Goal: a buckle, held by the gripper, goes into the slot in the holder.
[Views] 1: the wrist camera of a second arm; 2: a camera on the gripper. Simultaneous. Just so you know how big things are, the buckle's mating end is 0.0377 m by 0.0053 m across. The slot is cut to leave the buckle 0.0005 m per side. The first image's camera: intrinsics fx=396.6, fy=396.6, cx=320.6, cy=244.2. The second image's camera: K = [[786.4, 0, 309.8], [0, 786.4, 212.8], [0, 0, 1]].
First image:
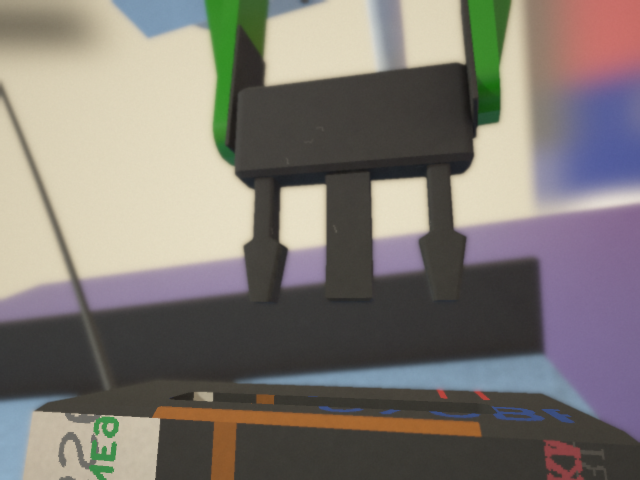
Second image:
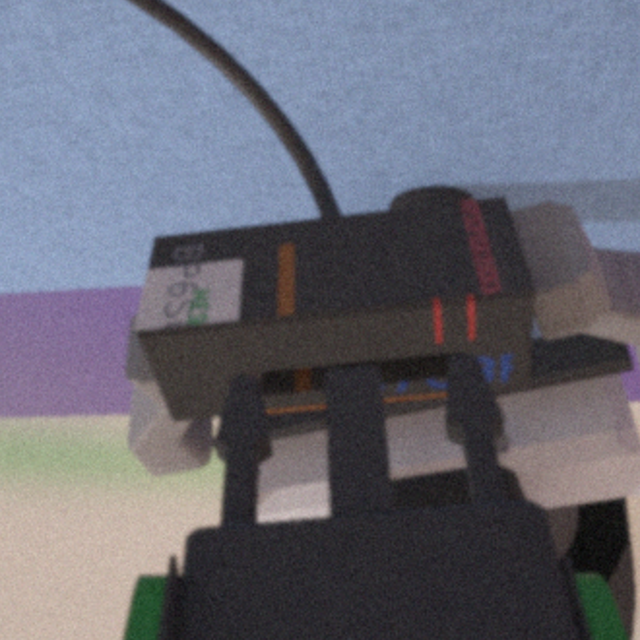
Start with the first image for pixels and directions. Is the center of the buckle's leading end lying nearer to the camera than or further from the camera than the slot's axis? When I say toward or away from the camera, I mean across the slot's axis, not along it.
further

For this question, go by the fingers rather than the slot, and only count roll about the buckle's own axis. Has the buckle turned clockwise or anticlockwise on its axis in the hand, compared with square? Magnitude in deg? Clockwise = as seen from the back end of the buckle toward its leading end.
anticlockwise, 8.0 degrees
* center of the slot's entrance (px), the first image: [323, 401]
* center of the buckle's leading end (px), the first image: [350, 302]
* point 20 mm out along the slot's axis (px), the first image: [324, 240]
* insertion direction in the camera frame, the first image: [-0.01, 0.98, -0.21]
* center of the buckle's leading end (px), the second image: [353, 377]
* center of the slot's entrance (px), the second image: [351, 375]
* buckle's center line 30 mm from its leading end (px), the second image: [368, 595]
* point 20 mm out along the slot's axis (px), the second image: [358, 484]
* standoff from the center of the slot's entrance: 0.0130 m
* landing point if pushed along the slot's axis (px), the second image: [349, 309]
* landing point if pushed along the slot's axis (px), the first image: [351, 384]

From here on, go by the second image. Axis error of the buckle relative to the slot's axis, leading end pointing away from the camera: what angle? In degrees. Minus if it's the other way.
0.0
